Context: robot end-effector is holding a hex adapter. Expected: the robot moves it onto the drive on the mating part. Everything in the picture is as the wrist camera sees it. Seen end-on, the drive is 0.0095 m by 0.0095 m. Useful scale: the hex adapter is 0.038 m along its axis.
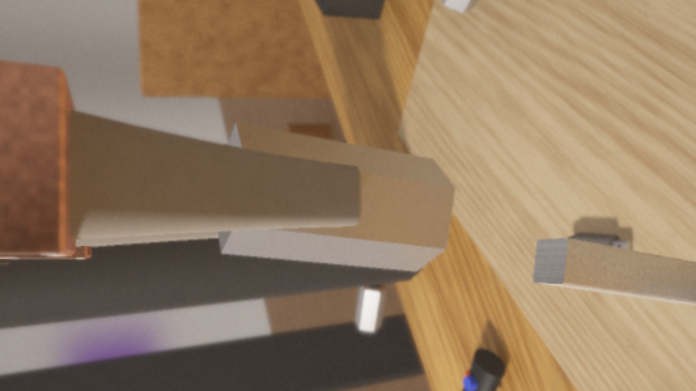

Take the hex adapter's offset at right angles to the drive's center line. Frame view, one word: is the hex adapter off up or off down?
up
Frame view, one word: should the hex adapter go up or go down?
down
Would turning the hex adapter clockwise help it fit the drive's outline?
Yes.
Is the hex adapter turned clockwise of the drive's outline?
No.
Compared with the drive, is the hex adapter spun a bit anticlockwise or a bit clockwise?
anticlockwise
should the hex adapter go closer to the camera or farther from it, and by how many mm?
closer to the camera, 2.2 mm
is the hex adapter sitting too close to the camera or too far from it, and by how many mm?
too far from the camera, 2.2 mm
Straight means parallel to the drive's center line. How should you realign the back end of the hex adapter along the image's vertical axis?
Tilt it up
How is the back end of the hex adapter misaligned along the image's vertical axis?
Tilted down
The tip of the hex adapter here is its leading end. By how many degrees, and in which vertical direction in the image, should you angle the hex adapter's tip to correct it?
2.1° down
